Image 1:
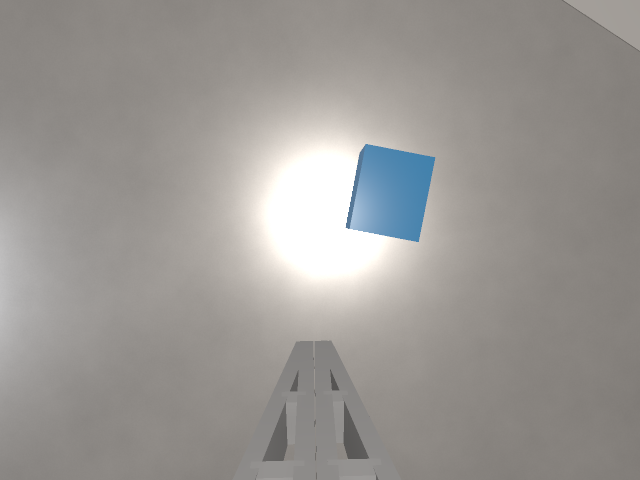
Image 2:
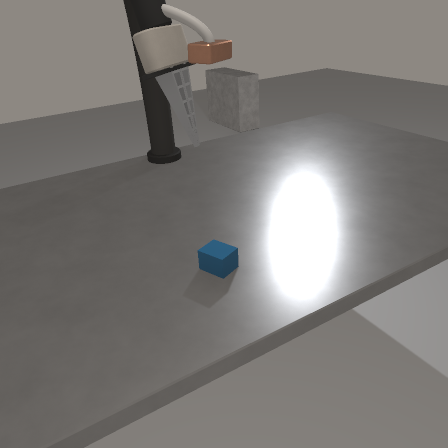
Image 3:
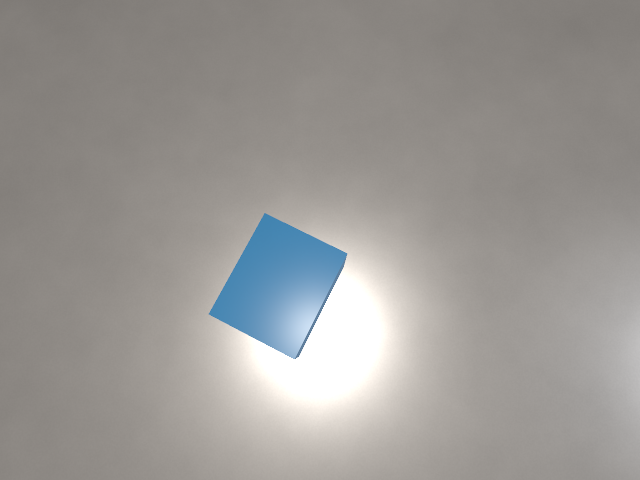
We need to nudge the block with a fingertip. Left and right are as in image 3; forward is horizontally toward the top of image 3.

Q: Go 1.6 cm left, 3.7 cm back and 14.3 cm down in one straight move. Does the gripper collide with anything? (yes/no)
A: no
